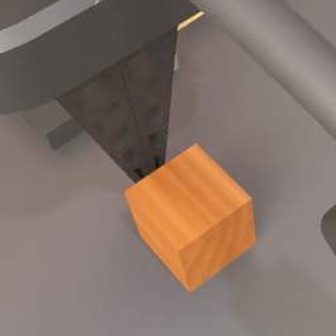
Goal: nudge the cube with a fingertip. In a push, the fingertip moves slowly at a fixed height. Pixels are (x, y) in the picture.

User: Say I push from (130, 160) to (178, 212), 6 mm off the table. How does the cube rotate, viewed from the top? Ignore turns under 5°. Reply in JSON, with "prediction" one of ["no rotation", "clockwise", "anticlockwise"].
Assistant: {"prediction": "no rotation"}
